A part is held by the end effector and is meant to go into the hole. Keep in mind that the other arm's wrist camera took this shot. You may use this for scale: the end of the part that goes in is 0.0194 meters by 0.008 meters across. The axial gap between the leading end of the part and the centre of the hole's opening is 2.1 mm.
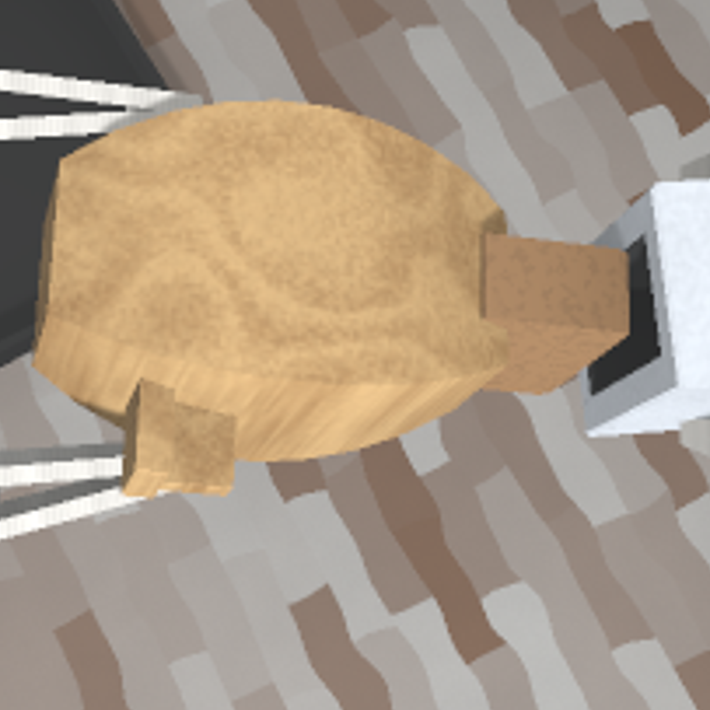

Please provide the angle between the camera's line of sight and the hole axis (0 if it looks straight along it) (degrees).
73°

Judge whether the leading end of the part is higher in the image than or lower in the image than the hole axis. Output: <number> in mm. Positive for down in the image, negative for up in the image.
0.4

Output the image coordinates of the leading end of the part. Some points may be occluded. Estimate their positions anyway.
(587, 326)

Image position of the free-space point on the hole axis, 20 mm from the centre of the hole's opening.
(404, 336)

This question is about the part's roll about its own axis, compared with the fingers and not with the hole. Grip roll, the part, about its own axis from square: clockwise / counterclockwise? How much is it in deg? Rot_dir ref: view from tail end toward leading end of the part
Counterclockwise, 26°

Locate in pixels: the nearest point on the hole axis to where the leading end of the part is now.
(594, 322)

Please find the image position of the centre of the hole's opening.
(615, 320)

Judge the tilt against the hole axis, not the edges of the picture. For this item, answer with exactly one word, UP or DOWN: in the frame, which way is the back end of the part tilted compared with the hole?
UP

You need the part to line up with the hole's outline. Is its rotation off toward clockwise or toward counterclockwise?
It's off toward counterclockwise.

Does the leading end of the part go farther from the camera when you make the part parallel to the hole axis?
No

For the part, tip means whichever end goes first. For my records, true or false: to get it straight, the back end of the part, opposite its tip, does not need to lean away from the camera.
False

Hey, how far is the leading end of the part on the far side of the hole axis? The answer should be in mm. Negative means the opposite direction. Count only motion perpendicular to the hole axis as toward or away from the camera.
2.3

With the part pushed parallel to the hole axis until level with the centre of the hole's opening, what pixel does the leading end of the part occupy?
(608, 324)
